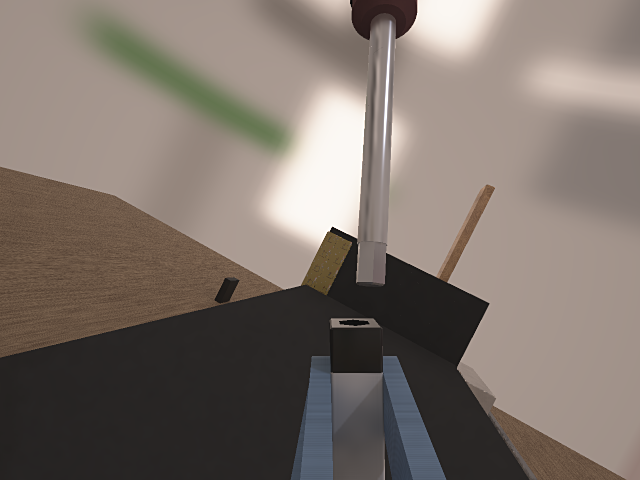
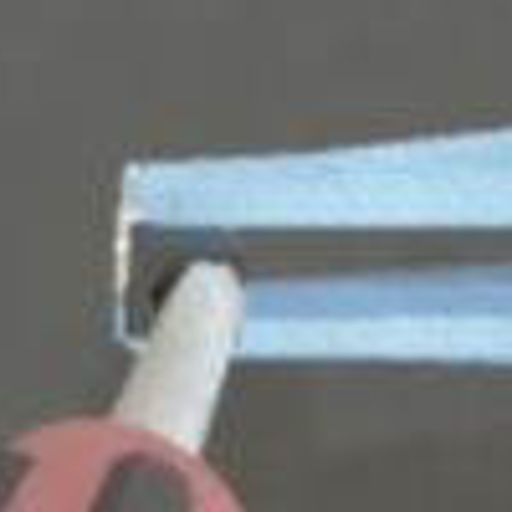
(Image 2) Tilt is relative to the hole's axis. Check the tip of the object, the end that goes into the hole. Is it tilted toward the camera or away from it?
Away from it
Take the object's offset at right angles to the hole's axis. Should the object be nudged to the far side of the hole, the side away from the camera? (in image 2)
Yes
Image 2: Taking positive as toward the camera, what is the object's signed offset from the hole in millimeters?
+3 mm
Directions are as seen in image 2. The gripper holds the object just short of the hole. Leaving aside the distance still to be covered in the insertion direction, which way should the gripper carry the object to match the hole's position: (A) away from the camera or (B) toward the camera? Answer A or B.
A
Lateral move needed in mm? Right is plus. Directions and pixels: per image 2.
-3 mm
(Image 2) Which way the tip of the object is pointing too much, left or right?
It points too much to the right.
